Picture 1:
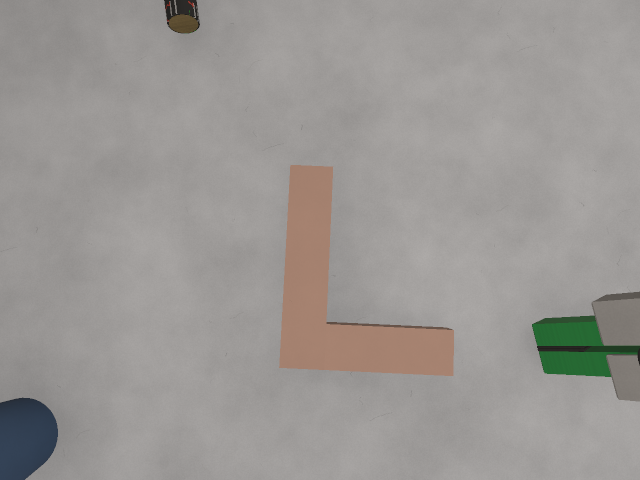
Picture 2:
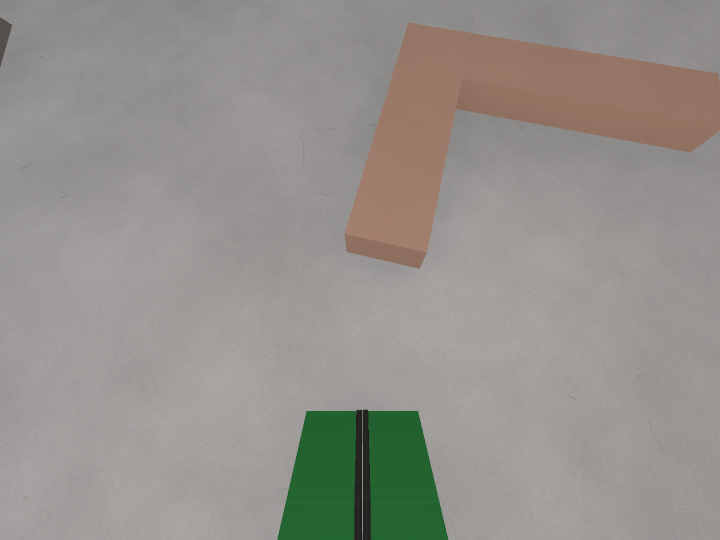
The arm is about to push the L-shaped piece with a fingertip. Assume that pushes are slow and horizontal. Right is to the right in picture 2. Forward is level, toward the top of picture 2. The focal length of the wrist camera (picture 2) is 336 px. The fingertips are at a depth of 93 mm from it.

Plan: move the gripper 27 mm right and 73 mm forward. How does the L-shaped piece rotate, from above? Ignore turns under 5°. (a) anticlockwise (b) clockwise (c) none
c
